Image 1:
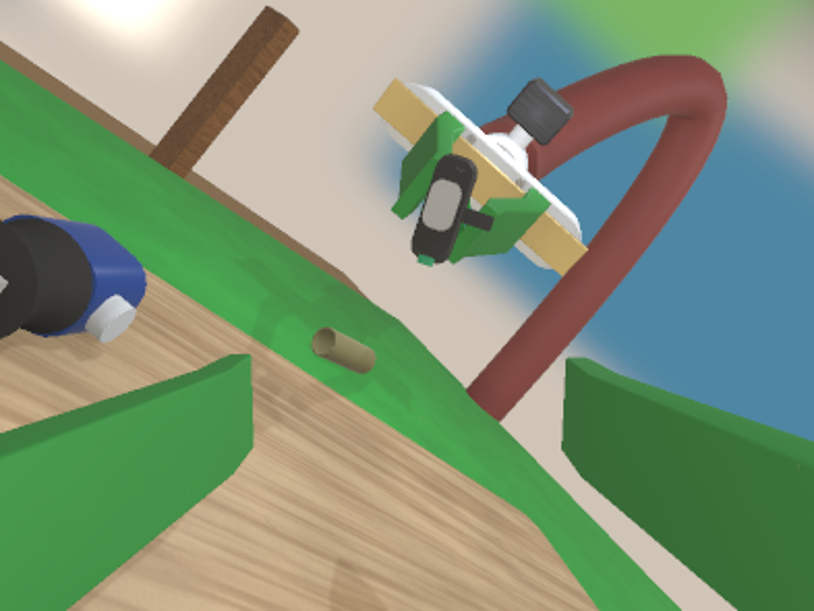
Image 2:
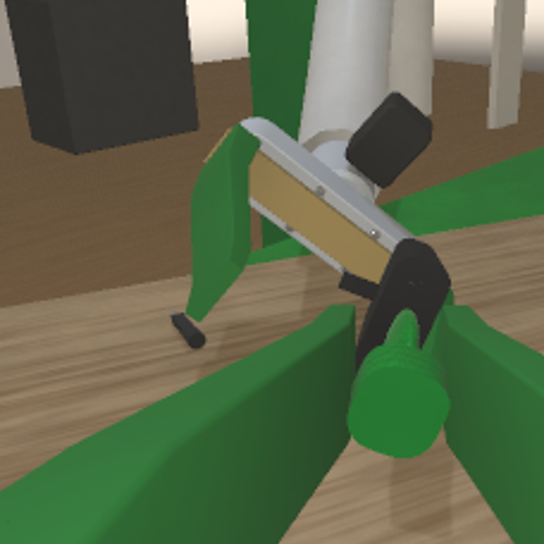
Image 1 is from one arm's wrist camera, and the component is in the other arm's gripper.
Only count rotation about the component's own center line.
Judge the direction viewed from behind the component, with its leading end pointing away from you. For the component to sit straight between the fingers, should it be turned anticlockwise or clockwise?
anticlockwise

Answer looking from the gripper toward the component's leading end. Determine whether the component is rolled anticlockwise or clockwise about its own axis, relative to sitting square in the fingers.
clockwise

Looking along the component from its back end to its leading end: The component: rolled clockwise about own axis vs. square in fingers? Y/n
yes

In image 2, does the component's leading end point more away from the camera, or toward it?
away
